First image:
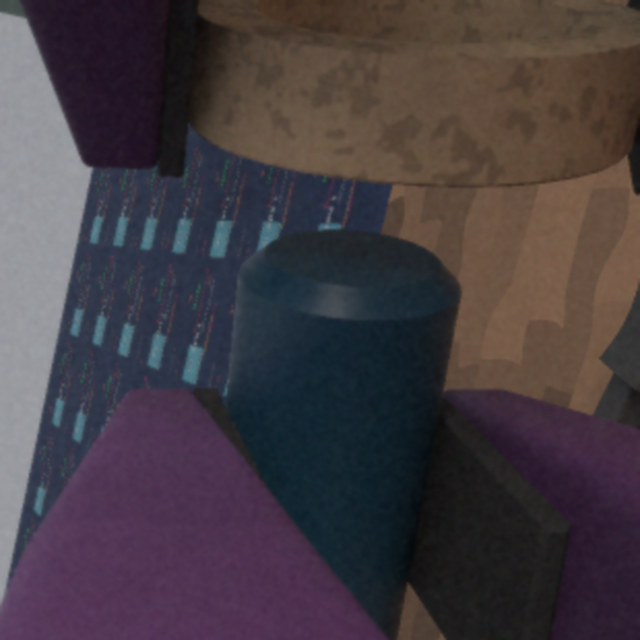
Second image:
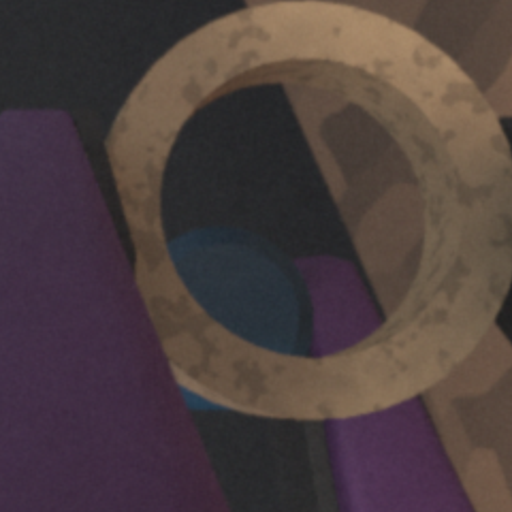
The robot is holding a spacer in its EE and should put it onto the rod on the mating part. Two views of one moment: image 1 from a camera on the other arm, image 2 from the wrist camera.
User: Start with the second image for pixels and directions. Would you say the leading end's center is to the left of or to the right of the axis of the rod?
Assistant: Right
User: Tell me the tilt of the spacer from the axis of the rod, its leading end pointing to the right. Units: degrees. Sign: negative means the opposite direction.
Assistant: 0
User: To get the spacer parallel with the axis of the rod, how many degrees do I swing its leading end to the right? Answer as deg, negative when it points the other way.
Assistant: 0
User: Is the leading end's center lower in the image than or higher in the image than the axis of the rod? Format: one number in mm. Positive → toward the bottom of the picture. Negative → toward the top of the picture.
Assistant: -8.5
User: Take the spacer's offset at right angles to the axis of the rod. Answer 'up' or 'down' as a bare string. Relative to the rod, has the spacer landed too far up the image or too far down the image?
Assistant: up
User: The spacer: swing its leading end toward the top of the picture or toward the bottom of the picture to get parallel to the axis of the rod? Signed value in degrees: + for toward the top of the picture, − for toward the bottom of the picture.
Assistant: 0
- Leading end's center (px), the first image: [400, 126]
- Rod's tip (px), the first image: [351, 256]
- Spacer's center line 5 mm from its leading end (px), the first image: [409, 66]
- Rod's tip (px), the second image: [226, 316]
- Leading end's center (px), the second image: [284, 220]
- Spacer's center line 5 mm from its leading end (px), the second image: [298, 212]
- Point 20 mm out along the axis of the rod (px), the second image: [272, 302]
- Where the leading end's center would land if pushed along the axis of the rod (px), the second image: [263, 231]
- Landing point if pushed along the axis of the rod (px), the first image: [385, 226]
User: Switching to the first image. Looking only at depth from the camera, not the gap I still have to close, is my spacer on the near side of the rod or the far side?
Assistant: It's on the far side.
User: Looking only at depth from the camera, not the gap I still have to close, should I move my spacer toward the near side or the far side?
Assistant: Toward the near side.
